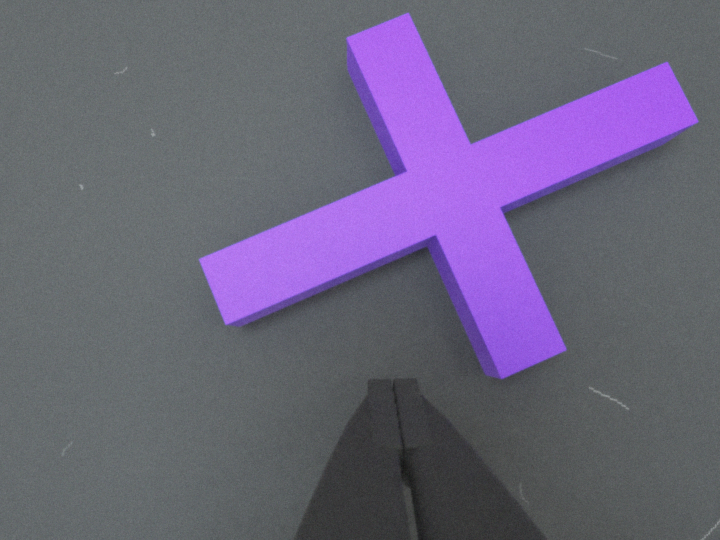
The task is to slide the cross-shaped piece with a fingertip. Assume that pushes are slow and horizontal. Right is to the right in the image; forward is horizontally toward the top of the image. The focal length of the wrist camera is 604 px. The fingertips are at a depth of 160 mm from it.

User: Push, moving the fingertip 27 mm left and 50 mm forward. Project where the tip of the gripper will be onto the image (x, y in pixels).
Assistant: (291, 210)

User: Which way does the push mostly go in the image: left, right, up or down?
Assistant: up

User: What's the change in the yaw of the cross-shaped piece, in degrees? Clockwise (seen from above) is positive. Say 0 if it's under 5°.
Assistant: 22

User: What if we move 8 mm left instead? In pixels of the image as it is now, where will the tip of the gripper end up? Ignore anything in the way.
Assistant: (360, 395)

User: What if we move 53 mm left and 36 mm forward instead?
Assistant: (195, 259)
